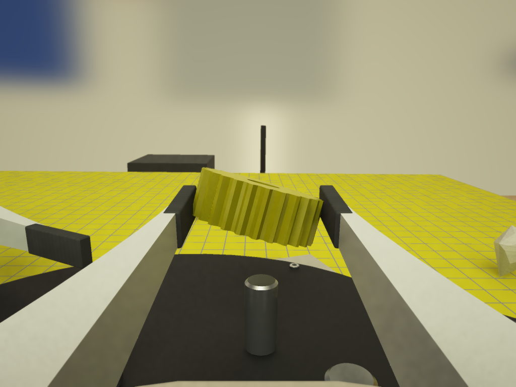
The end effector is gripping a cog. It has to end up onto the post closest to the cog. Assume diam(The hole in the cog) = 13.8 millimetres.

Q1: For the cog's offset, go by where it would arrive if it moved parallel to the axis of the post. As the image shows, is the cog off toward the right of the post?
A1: No

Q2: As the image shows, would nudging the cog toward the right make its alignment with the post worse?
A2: No

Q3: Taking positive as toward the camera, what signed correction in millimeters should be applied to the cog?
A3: +16.5 mm

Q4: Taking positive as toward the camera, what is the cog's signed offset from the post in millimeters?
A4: -16.5 mm

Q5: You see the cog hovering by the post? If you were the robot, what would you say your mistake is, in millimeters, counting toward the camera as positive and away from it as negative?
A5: -16.5 mm

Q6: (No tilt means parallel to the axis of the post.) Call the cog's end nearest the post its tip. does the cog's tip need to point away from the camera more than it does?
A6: yes

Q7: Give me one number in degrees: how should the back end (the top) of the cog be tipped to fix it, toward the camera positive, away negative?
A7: +8°

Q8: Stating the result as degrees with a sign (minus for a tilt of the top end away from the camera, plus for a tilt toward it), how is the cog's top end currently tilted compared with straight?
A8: -8°

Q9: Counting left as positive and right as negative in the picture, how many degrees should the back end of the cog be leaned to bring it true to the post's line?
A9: 15°

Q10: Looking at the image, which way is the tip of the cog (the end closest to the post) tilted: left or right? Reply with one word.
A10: left
